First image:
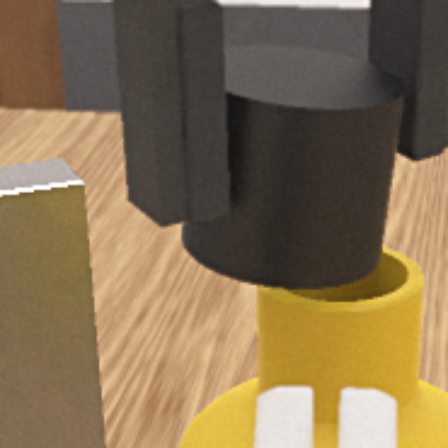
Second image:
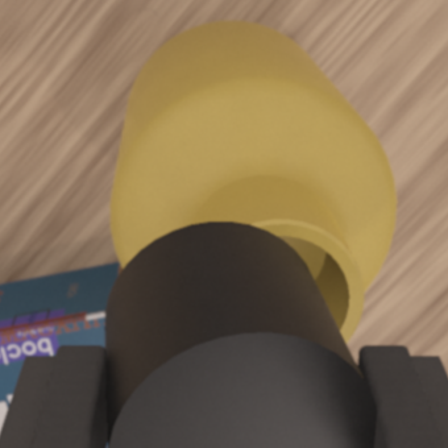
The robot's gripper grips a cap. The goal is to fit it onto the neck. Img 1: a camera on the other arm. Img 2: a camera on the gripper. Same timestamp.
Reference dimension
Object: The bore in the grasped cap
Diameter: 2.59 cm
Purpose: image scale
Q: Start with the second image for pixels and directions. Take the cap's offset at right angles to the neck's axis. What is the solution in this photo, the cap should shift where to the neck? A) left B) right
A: B

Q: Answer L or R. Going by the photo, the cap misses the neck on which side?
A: L

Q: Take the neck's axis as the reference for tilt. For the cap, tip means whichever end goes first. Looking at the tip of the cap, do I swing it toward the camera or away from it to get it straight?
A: Away

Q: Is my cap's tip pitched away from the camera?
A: No.

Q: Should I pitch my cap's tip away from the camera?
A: Yes.

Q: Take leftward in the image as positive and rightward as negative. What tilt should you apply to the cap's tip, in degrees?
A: -4°

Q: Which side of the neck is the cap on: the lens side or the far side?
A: the lens side

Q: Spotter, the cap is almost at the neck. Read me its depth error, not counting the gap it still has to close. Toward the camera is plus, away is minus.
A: +3 mm

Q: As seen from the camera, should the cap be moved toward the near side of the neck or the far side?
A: far
